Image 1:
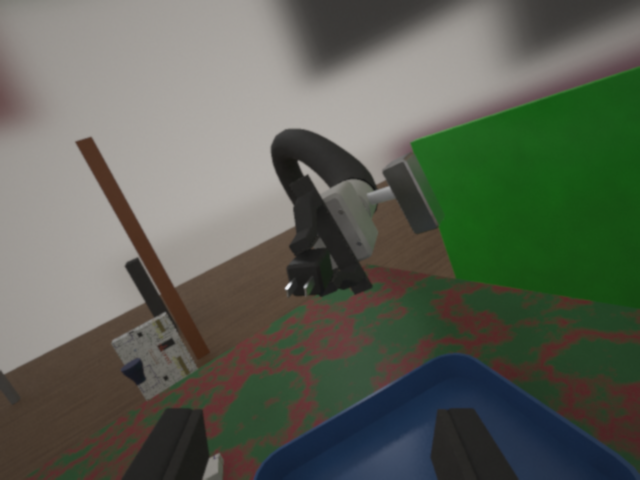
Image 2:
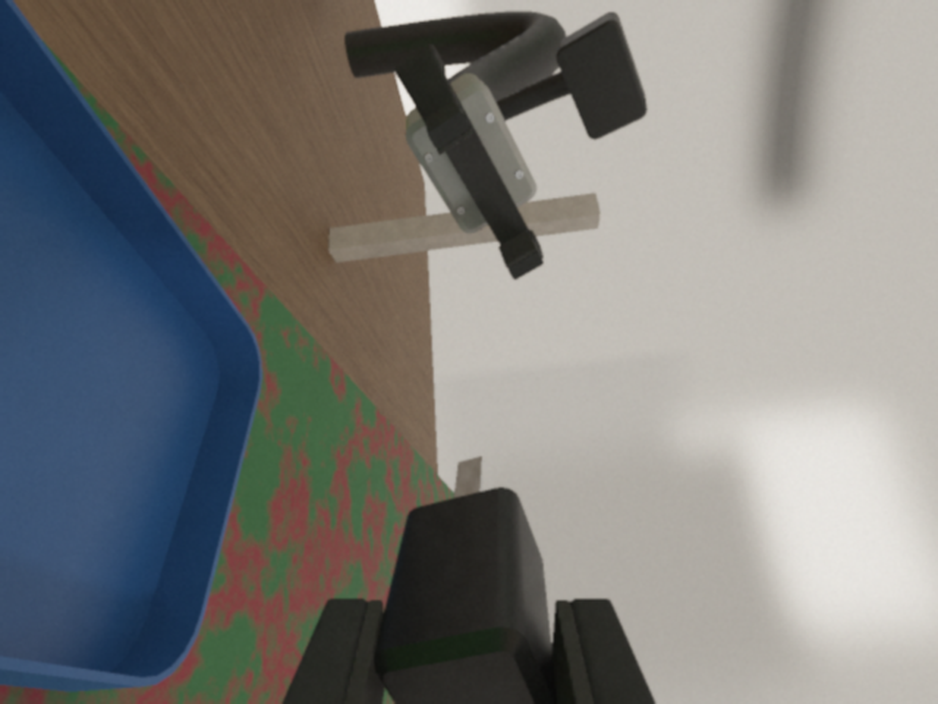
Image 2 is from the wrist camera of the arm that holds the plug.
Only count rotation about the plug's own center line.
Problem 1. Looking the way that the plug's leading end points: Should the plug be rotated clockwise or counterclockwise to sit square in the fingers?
clockwise
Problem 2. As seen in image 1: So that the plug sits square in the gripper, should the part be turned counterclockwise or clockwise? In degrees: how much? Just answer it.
counterclockwise, 19 deg
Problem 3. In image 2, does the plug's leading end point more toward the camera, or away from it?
away
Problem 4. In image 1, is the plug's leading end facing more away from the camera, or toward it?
toward
